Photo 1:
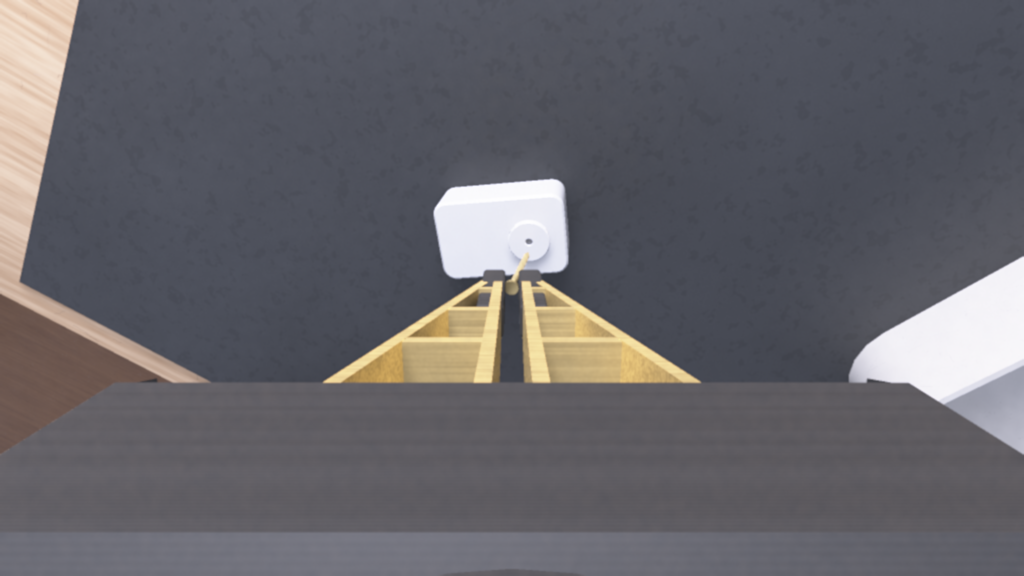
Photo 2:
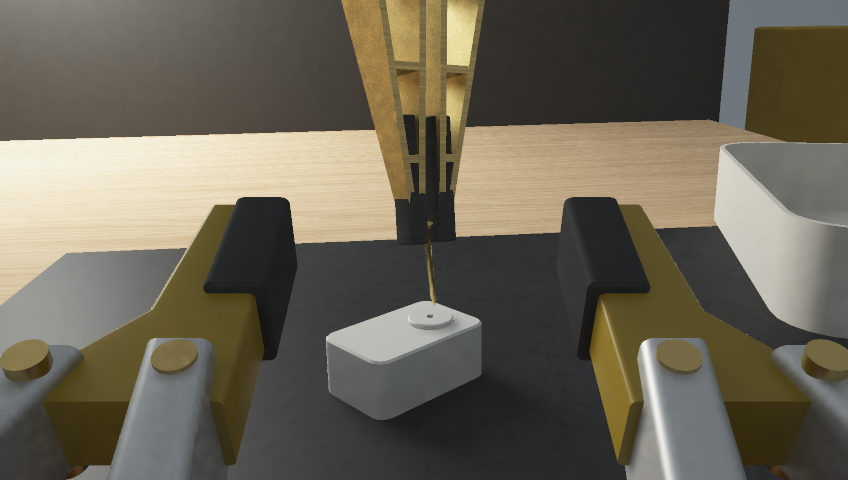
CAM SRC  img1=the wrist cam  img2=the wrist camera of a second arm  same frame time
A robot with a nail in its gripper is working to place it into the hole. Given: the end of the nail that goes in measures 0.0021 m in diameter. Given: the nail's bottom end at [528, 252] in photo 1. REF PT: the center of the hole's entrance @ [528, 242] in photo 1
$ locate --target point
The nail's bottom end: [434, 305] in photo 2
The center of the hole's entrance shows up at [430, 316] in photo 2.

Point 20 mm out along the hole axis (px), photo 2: [429, 259]
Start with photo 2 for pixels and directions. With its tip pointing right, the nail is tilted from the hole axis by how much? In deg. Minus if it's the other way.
5
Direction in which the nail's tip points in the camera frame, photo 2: [0.10, 0.94, 0.34]
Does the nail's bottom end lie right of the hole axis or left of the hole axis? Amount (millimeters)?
1.4 mm right
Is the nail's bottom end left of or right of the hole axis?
Right
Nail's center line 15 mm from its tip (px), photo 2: [430, 264]
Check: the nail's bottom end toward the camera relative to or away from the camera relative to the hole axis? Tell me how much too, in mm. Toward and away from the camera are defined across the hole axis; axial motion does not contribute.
1.6 mm toward
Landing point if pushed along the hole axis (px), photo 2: [434, 317]
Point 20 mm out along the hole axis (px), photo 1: [524, 264]
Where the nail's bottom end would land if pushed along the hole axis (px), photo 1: [529, 247]
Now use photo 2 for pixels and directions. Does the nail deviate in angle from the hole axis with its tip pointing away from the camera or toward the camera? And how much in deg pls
4° away
